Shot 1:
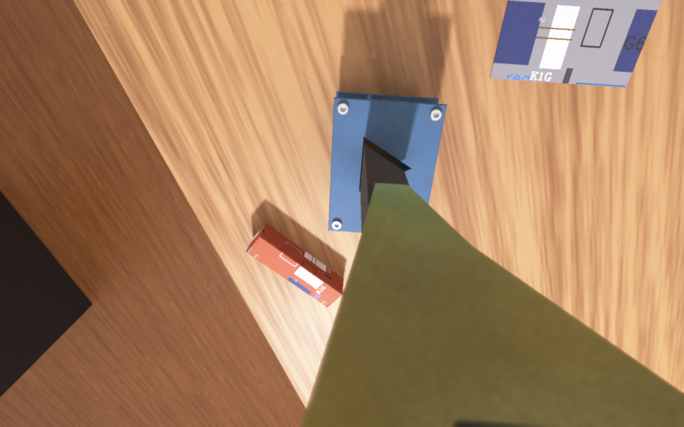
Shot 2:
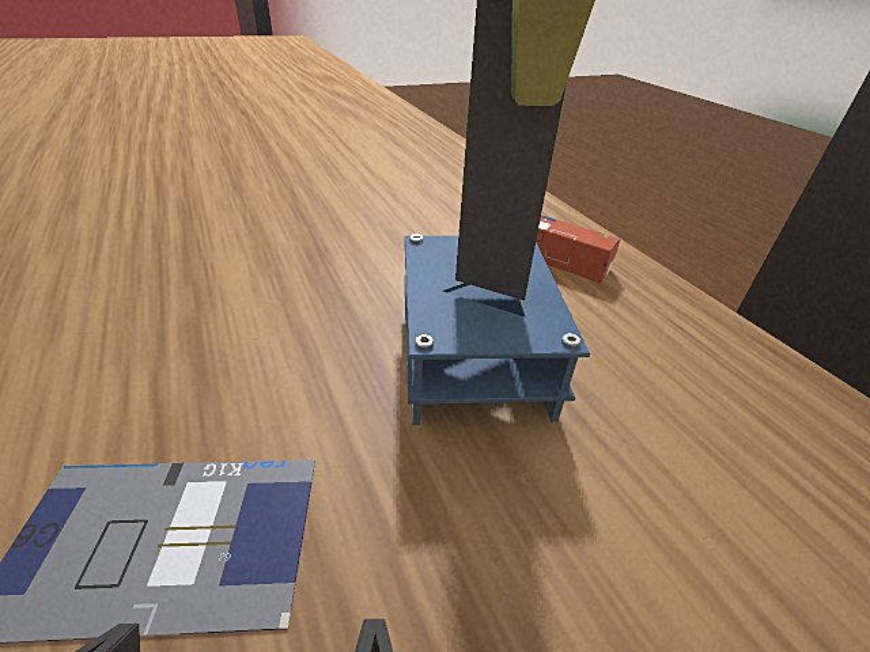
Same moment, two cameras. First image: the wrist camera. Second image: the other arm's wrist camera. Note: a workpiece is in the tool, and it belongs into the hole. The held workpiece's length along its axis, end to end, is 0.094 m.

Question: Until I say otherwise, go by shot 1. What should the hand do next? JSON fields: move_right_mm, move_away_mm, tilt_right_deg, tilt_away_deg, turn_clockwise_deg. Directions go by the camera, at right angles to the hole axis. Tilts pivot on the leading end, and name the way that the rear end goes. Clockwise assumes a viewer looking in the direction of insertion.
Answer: {"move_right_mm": 1.3, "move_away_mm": 0.4, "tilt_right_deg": 0, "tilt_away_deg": 0, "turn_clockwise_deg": 0}
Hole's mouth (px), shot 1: (378,166)
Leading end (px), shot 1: (376,169)
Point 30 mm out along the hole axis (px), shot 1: (380,185)
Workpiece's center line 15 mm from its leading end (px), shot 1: (377,178)
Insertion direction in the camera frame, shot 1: [0.04, -0.45, 0.89]
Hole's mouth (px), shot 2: (491,290)
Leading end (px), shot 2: (496,280)
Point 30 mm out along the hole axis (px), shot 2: (501,222)
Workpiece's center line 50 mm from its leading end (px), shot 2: (514,152)
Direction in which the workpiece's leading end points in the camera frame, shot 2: [-0.04, 0.78, 0.62]
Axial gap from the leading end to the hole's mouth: 5 mm
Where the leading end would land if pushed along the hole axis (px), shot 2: (494,290)
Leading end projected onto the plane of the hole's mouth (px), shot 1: (375,166)
